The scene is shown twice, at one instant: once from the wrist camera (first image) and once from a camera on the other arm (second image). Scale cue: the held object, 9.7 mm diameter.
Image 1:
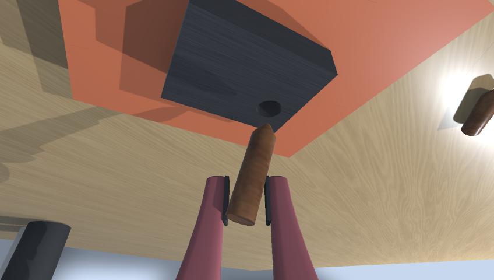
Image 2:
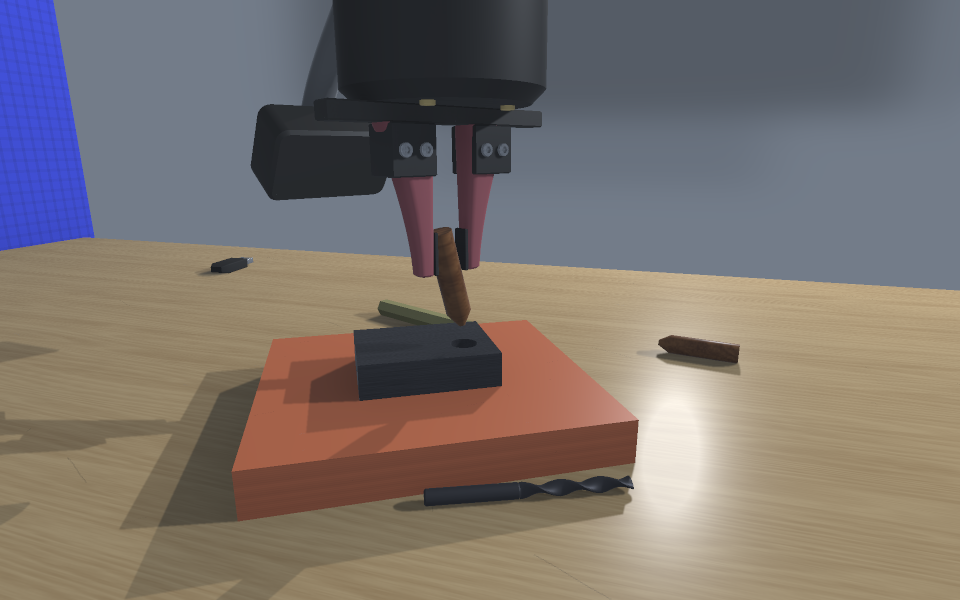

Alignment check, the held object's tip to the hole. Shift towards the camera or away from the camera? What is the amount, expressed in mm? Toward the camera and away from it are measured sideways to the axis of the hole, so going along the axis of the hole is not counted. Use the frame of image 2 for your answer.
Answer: Away, 1.0 mm
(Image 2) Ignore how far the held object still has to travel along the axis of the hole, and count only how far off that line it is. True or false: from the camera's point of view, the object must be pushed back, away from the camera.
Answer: True
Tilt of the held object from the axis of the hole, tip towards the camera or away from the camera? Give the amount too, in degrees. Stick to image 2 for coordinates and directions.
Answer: Away, 10°
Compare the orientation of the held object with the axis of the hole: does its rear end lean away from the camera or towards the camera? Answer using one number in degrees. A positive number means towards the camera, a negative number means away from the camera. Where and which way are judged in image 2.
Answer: 10
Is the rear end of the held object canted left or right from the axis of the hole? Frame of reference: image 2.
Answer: Left
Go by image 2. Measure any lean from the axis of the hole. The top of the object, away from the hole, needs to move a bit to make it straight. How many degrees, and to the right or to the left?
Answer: 12° to the right
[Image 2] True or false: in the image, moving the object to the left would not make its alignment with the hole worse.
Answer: False
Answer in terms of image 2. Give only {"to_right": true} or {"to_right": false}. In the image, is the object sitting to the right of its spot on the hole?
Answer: {"to_right": false}
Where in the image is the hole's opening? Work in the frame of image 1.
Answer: (269, 109)
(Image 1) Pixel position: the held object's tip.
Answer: (267, 125)
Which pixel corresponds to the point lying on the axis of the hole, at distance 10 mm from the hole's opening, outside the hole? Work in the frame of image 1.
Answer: (270, 128)
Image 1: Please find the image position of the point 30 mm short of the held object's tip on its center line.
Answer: (246, 195)
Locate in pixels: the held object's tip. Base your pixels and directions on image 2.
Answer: (461, 324)
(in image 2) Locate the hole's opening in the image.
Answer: (463, 343)
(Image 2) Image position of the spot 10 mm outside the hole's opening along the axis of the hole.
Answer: (463, 319)
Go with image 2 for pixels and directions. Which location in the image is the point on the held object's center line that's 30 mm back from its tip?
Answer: (444, 253)
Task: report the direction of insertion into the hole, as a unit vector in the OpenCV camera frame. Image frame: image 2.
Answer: [0.00, 0.97, 0.25]
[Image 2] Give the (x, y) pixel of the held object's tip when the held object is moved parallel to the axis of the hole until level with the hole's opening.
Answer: (462, 344)
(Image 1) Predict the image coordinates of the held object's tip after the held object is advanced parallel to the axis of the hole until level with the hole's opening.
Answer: (266, 109)
